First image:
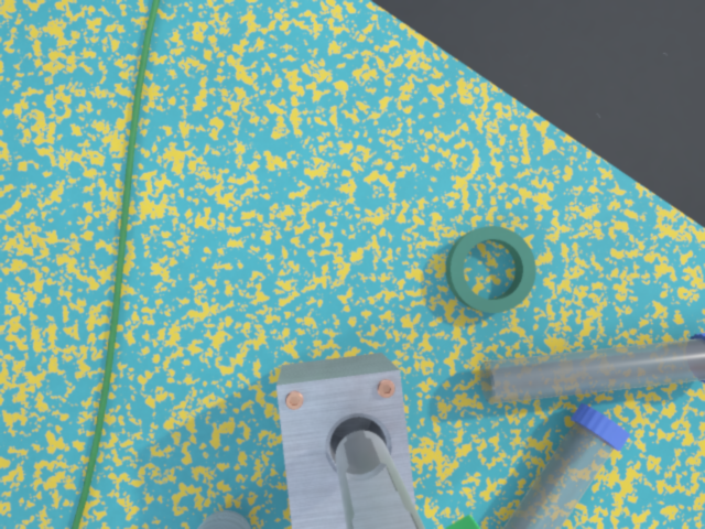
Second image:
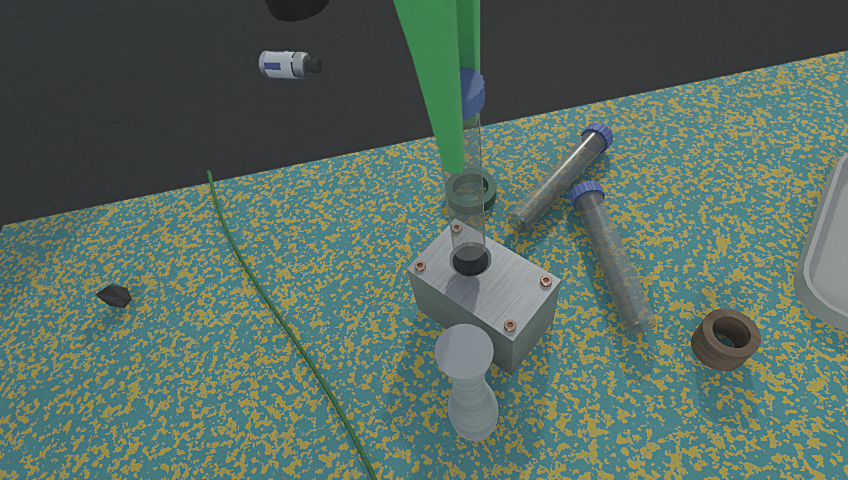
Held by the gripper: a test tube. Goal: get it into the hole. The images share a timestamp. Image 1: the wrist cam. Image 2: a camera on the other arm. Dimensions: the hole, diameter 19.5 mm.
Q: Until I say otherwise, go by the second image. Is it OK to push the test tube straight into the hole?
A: Yes. It's lined up and straight, so slide it straight in.
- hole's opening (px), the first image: (358, 447)
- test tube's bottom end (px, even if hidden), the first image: (361, 456)
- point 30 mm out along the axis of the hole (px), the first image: (368, 478)
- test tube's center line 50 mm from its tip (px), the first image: (382, 523)
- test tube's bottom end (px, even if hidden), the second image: (469, 248)
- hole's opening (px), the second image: (470, 259)
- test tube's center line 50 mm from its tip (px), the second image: (463, 182)
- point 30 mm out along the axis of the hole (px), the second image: (467, 224)
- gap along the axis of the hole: 10.1 mm
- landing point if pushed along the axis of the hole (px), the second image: (470, 258)
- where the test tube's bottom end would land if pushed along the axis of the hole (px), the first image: (358, 447)
